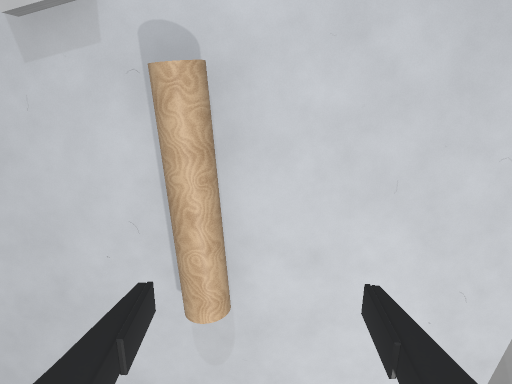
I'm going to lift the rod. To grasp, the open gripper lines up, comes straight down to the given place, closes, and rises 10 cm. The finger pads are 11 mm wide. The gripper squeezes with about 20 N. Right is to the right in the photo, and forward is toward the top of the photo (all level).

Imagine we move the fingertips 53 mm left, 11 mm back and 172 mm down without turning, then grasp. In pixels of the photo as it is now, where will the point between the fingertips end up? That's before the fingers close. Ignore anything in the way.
(190, 178)

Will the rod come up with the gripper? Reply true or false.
true

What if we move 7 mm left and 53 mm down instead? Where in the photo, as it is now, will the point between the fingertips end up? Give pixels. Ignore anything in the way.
(242, 227)
